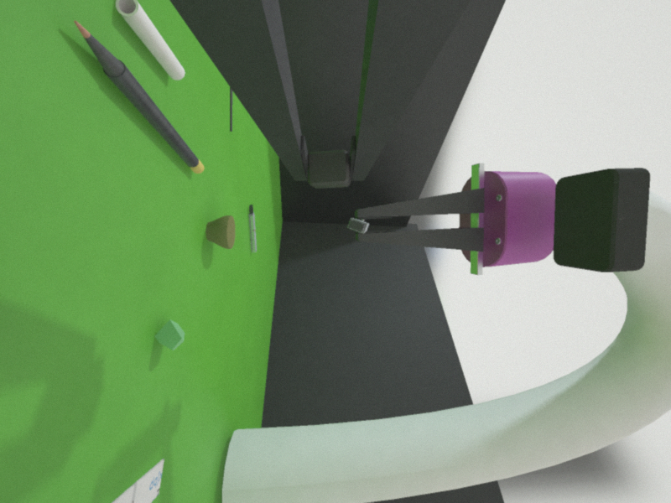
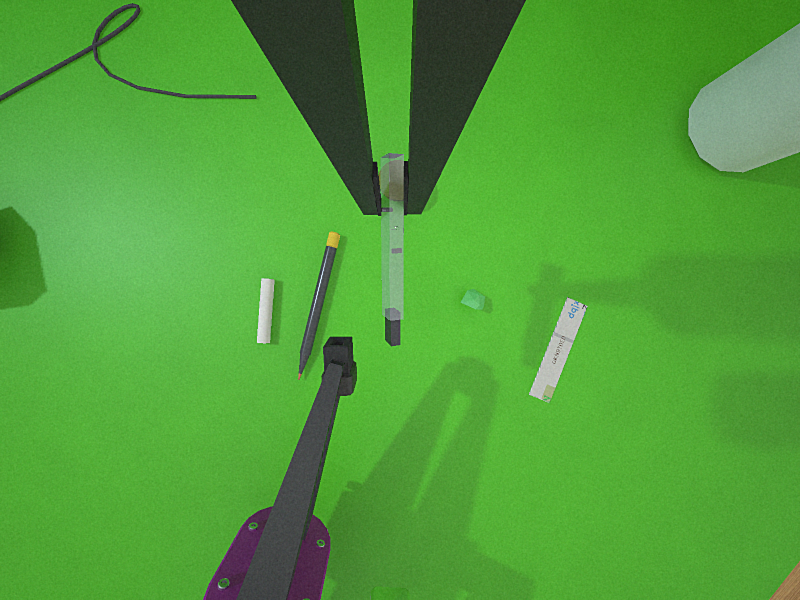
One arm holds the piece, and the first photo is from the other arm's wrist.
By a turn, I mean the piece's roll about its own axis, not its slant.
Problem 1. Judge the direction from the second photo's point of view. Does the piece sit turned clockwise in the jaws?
No

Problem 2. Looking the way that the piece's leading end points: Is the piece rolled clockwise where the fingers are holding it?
No
